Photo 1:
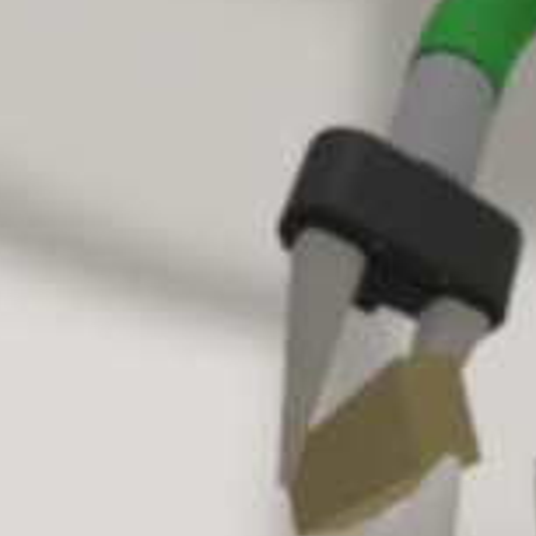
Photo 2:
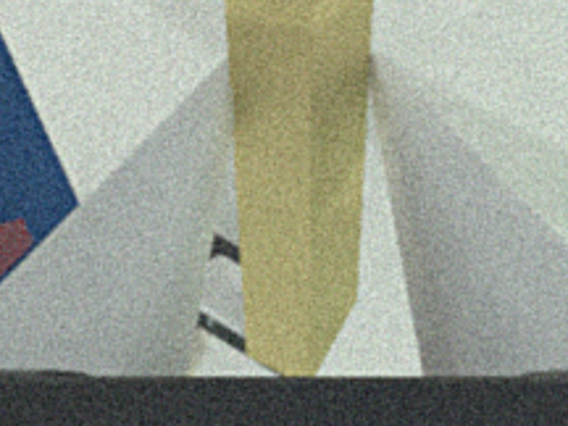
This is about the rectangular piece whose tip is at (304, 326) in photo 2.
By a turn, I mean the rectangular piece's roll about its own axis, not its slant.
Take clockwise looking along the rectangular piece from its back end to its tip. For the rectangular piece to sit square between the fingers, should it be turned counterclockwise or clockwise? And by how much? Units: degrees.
28° counterclockwise
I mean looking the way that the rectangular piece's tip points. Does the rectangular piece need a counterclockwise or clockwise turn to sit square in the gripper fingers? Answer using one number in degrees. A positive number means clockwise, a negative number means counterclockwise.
-28
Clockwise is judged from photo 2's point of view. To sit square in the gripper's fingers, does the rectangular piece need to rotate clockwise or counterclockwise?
Counterclockwise
